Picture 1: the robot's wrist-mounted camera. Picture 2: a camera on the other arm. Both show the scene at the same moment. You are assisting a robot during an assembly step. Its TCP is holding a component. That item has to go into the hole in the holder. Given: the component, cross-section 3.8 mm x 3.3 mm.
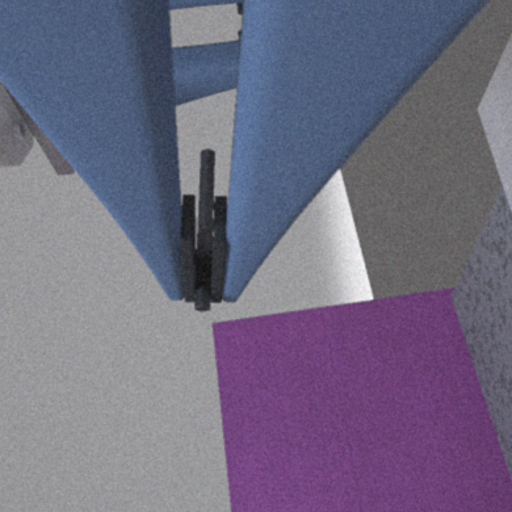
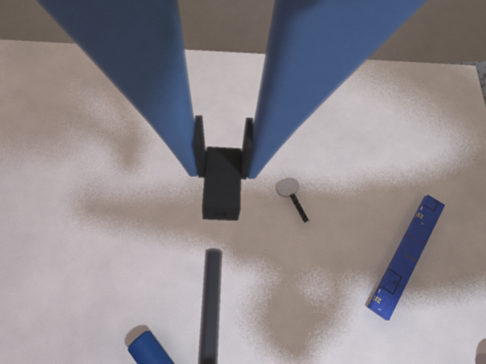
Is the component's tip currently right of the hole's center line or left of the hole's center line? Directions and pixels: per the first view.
Left
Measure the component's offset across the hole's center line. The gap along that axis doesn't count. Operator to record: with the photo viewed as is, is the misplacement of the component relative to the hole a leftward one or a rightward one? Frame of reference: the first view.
Leftward
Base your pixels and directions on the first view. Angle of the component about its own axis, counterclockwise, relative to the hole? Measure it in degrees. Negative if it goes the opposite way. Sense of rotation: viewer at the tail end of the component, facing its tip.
-5
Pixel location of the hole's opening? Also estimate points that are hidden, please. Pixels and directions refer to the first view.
(361,67)
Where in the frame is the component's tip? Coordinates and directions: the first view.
(208,152)
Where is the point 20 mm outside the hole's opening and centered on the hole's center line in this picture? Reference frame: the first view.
(368,137)
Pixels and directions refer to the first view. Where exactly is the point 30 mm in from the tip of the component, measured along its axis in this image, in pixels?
(203,274)
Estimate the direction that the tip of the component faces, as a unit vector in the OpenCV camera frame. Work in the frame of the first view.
[0.01, -0.93, 0.38]
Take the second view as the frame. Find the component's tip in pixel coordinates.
(213,250)
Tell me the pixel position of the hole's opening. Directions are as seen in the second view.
(220,214)
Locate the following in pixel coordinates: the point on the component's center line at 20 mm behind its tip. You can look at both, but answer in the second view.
(208,349)
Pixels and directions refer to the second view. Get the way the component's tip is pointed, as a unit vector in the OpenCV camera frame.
[0.02, -0.88, 0.47]
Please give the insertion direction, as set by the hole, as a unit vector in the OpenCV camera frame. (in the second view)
[0.01, -0.88, 0.47]
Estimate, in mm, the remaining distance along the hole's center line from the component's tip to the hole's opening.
22.1 mm
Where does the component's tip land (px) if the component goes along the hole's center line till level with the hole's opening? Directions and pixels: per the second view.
(218,164)
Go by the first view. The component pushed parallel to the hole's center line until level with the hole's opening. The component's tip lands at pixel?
(209,75)
